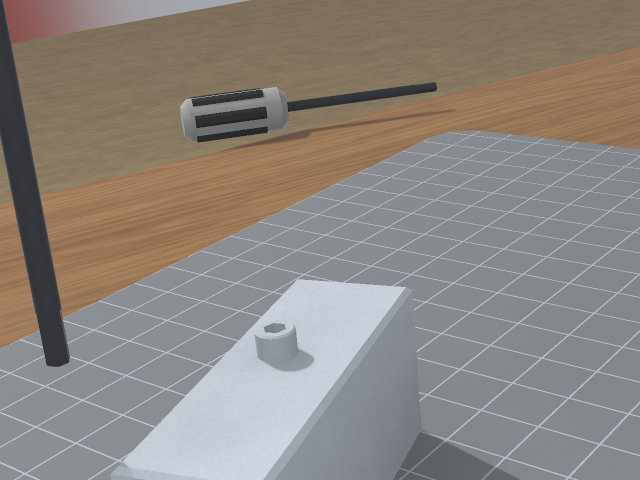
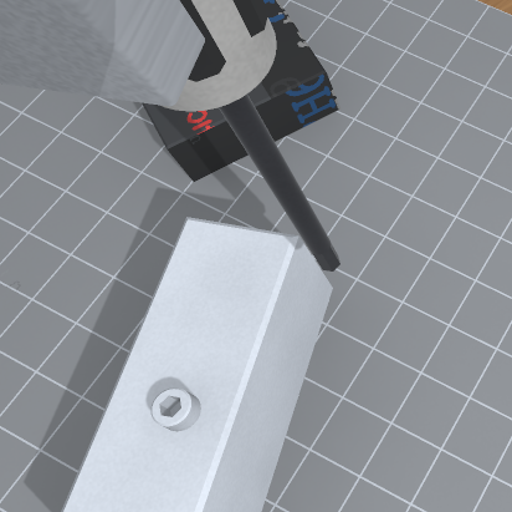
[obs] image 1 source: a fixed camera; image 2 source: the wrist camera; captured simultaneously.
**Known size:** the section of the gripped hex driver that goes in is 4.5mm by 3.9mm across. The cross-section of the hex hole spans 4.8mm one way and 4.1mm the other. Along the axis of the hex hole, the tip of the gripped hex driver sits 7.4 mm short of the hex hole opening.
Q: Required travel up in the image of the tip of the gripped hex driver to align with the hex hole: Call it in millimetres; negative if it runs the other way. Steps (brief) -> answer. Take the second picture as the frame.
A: Leading end at [330, 263], hex hole at [170, 406]
Gap along the axis ≈ 7.4 mm
Pushed straight in, it lands at [338, 275]
Its miss has a component of 134.7 px up in the image
Scale that way ≈ 4.53 px/mm
Offset = 134.7 / 4.53 = 29.7 mm
Answer: -29.7

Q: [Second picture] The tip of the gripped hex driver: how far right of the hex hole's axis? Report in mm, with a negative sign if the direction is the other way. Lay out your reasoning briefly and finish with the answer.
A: Leading end at [330, 263], hex hole at [170, 406]
Gap along the axis ≈ 7.4 mm
Pushed straight in, it lands at [338, 275]
Its miss has a component of 143.3 px right
Scale that way ≈ 4.69 px/mm
Offset = 143.3 / 4.69 = 30.6 mm
Answer: 30.6

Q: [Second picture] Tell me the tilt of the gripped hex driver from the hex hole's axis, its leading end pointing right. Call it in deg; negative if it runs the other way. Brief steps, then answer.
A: Leading end at [330, 263]
50 mm back along its center line: [258, 142]
If it were straight, that would be at [256, 141]
The difference has a component of 1.7 px right
At about 6.38 px/mm, that's 1.7 / 6.38 = 0.3 mm
Its back end leans asin(0.3 / 50) = 0° that way
Answer: 0

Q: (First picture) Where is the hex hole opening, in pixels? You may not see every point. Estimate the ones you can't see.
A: [274, 328]

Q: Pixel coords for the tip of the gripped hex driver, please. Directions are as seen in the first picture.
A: [58, 362]

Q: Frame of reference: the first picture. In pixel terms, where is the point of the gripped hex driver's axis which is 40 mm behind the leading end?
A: [15, 141]

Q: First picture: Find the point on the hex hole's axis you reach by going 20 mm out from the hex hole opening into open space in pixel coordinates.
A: [263, 231]

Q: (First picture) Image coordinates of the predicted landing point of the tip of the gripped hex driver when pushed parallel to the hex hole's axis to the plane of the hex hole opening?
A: [65, 399]

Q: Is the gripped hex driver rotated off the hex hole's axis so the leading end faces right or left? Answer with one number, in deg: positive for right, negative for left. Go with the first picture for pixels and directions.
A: 0
